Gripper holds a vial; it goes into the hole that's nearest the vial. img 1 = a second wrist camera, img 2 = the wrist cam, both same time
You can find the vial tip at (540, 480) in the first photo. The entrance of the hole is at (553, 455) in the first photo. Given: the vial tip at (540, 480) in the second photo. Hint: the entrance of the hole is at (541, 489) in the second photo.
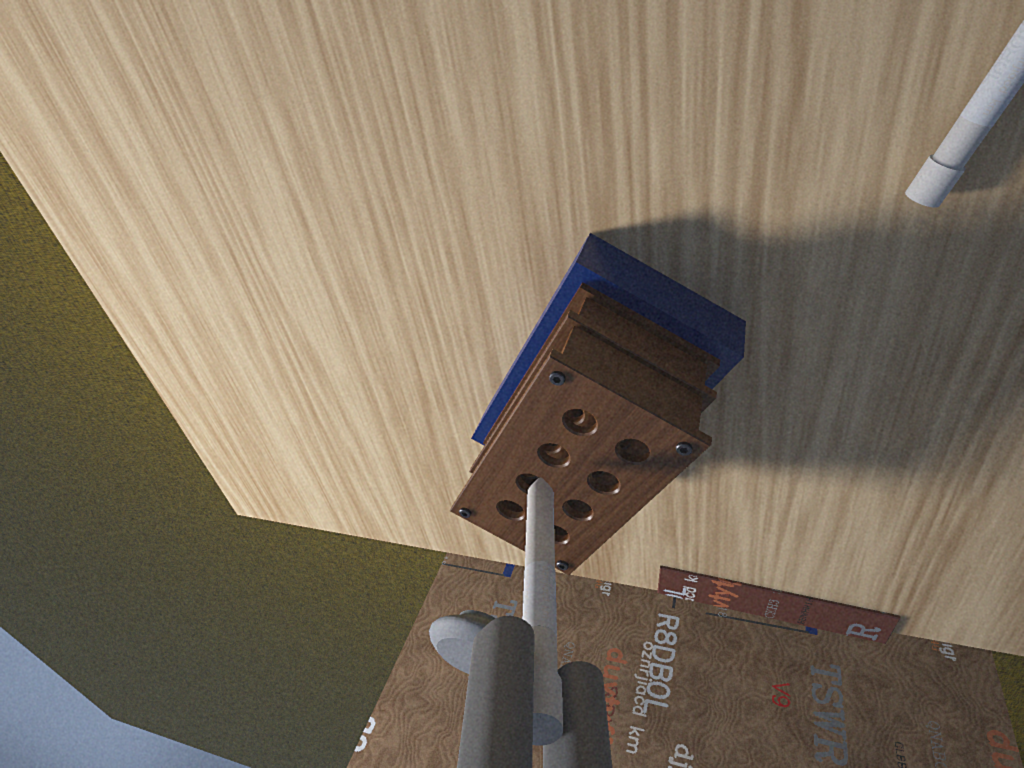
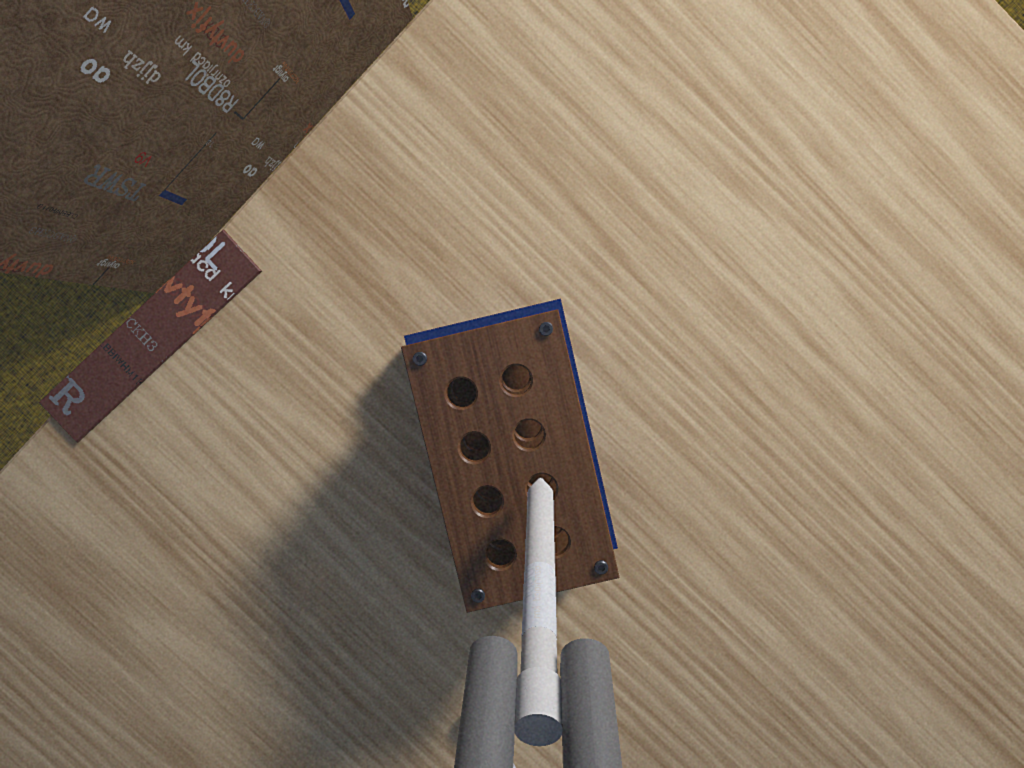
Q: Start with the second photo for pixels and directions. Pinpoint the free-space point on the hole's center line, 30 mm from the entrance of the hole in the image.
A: (546, 513)
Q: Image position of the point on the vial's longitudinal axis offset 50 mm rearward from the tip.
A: (539, 592)
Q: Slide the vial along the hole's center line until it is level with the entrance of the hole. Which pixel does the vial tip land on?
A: (539, 475)
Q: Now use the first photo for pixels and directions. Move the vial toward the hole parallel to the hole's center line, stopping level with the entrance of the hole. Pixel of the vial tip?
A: (547, 462)
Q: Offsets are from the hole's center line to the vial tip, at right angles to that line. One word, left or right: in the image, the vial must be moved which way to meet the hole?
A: right
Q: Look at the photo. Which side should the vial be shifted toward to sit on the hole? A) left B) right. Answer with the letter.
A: B
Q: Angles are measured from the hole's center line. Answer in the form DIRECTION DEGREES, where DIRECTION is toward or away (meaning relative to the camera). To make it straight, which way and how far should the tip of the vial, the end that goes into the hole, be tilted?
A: toward 18
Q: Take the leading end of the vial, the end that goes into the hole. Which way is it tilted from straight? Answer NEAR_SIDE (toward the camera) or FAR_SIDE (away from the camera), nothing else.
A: FAR_SIDE
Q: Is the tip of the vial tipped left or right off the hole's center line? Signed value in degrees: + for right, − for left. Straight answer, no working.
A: -11
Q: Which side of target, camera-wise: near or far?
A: Far.
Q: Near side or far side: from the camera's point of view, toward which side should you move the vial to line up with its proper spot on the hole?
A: Near side
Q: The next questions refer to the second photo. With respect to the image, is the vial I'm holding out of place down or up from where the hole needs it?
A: up
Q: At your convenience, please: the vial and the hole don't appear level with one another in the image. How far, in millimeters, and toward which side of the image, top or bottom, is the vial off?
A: Toward the top, 5 mm
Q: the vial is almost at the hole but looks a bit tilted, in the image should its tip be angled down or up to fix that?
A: its tip should be angled down.
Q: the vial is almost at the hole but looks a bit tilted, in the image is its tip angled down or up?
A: its tip is angled up.
